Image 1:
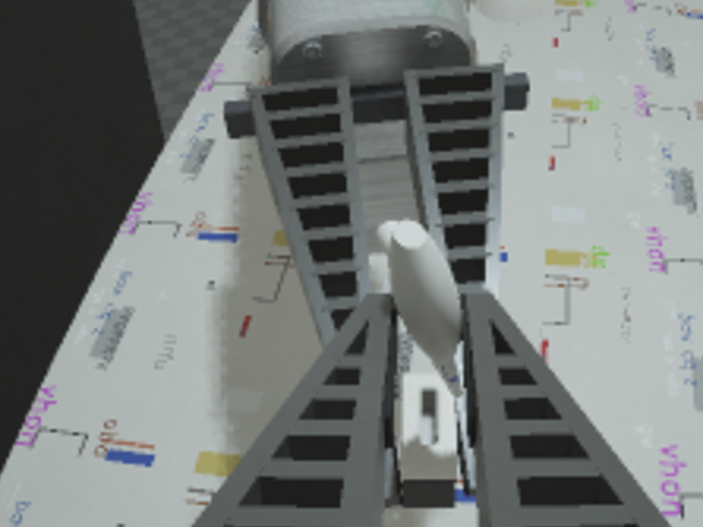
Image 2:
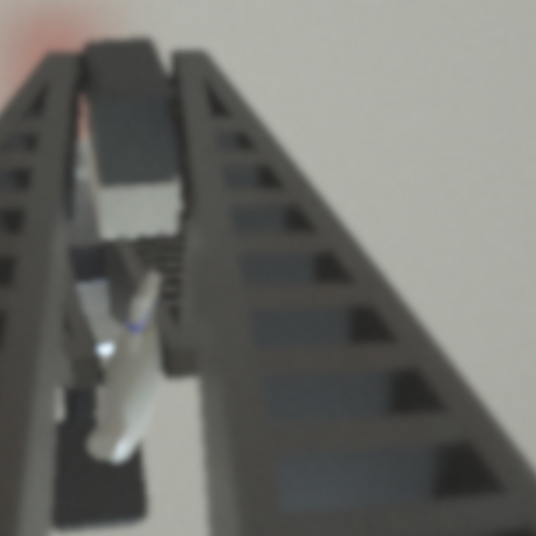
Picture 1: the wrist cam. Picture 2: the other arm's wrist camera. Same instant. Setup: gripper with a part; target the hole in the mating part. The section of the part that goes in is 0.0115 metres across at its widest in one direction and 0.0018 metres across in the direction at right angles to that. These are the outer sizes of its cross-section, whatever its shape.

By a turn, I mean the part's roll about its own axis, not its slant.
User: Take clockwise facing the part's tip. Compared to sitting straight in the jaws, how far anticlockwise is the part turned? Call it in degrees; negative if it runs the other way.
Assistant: -24

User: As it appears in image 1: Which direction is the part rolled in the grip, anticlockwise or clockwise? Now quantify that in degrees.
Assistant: anticlockwise, 24 degrees

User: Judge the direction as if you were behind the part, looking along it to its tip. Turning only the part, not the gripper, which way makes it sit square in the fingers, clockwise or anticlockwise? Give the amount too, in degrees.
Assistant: clockwise, 24 degrees
